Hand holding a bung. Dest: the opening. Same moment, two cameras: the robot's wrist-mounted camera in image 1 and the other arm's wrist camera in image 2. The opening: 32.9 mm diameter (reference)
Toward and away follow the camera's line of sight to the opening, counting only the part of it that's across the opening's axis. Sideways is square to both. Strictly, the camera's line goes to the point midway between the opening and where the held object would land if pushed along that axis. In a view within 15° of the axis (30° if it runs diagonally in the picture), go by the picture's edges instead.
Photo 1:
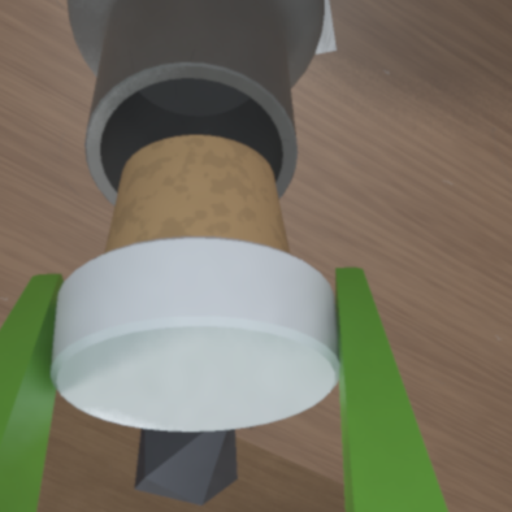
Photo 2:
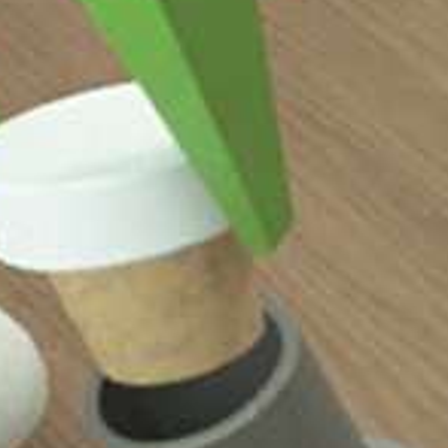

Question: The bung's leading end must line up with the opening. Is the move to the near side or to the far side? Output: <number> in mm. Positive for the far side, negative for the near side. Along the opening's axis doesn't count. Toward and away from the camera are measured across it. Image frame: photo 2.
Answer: -2.5
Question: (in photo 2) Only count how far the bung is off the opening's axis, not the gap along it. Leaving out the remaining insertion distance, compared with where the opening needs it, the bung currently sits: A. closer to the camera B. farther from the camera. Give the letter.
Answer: B
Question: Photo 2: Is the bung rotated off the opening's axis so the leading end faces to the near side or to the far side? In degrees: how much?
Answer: near side, 10°
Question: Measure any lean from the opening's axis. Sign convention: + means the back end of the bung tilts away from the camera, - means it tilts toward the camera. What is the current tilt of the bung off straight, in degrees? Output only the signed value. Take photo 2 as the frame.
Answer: +10
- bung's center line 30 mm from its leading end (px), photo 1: [198, 334]
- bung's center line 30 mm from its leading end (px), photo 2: [127, 180]
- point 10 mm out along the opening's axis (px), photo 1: [191, 192]
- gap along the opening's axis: 4.0 mm
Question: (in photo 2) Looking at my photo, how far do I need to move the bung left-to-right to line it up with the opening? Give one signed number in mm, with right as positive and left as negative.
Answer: -1.5 mm
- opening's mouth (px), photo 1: [192, 157]
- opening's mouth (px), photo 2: [190, 369]
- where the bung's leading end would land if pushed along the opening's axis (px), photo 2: [193, 357]
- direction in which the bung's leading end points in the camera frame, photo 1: [-0.05, -0.87, 0.49]
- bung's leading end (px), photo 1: [198, 183]
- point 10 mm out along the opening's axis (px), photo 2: [163, 329]
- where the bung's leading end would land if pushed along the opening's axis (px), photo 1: [198, 169]
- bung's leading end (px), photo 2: [182, 341]
